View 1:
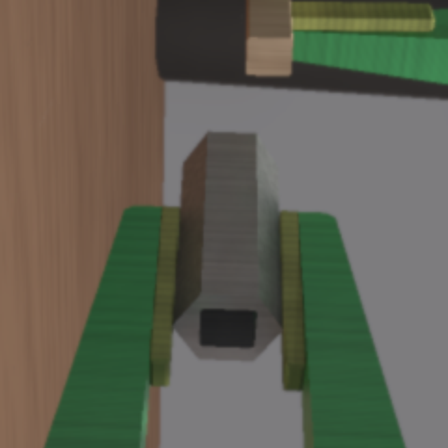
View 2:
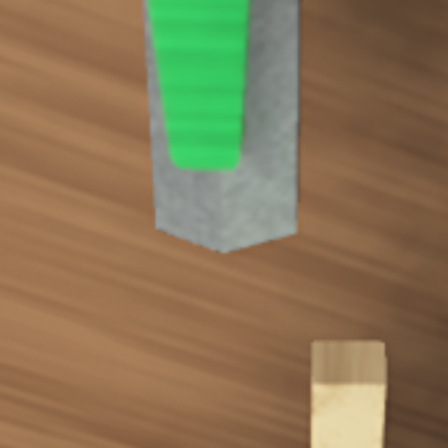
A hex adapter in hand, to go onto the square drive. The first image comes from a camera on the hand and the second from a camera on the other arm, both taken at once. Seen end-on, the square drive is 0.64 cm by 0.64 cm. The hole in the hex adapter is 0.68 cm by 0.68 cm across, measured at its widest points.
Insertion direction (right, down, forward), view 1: [0.02, -0.64, 0.77]
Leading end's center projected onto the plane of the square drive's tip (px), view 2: [231, 325]
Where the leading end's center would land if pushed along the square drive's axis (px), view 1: [231, 114]
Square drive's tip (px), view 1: [269, 56]
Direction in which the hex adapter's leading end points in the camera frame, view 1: [0.02, -0.64, 0.77]
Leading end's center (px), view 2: [229, 213]
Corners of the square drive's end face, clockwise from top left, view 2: [312, 340], [384, 341], [386, 385], [311, 384]
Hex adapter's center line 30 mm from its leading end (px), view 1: [227, 322]
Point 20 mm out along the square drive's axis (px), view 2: [356, 155]
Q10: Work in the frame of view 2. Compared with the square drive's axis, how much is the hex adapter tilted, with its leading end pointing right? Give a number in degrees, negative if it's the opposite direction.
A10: 0
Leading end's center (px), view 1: [230, 163]
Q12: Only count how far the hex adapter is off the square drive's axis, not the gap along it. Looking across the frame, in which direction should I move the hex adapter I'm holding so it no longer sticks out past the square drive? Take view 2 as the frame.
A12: To the right.
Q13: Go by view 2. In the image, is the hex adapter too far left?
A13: Yes
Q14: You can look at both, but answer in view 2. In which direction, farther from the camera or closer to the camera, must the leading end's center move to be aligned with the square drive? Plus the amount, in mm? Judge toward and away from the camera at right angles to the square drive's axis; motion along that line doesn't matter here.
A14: Closer, 5.4 mm
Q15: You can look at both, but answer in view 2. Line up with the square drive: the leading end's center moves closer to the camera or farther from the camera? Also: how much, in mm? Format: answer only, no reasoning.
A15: Closer, 5.4 mm
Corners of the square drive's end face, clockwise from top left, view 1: [247, 37], [293, 38], [290, 75], [246, 74]
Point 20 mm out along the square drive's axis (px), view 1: [272, 144]
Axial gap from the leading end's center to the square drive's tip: 11.5 mm
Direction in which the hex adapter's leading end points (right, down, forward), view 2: [-0.02, 0.76, 0.65]
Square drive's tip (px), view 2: [348, 362]
